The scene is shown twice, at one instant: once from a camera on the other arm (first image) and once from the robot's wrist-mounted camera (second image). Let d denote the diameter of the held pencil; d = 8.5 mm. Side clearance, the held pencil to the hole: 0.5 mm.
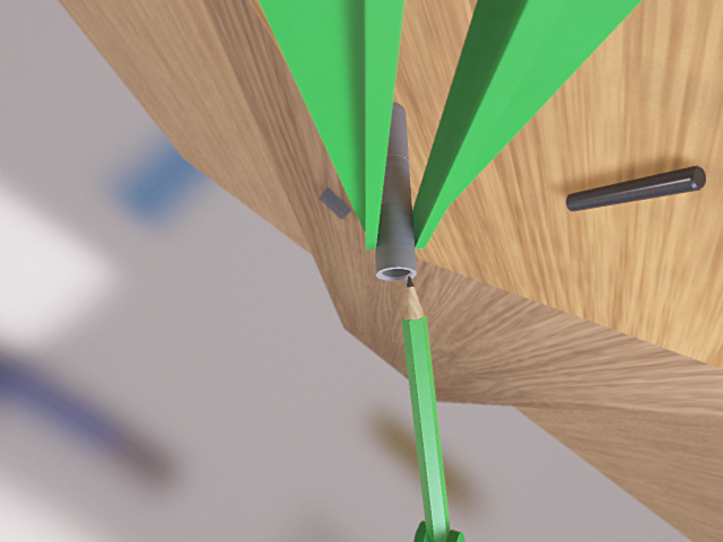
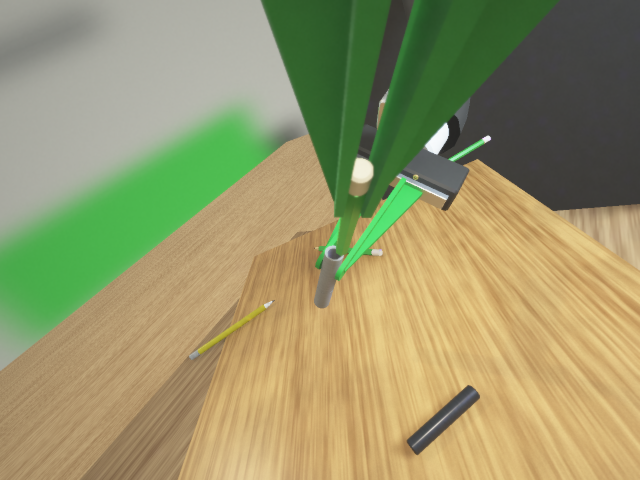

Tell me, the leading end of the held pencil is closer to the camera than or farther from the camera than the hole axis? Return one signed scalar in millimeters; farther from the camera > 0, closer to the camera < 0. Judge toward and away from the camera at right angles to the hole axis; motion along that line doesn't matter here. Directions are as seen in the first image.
0

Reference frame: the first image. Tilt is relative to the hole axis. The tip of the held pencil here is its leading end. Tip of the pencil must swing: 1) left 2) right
2

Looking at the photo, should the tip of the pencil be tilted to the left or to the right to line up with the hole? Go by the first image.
To the right.

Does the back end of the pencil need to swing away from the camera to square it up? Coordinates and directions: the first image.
No
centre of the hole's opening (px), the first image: [396, 274]
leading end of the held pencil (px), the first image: [409, 276]
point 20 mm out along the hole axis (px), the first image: [399, 333]
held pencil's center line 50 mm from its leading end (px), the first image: [425, 419]
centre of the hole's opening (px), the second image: [334, 253]
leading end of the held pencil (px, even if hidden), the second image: [340, 254]
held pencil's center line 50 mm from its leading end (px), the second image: [345, 234]
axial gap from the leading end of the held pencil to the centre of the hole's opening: 1 mm
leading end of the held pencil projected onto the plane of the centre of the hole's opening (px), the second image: [340, 255]
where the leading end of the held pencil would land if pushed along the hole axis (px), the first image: [409, 273]

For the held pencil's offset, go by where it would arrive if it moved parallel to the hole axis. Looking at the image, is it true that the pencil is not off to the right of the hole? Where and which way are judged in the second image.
No

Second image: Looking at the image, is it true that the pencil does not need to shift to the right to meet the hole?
Yes

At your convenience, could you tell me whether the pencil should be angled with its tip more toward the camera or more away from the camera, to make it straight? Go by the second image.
Toward
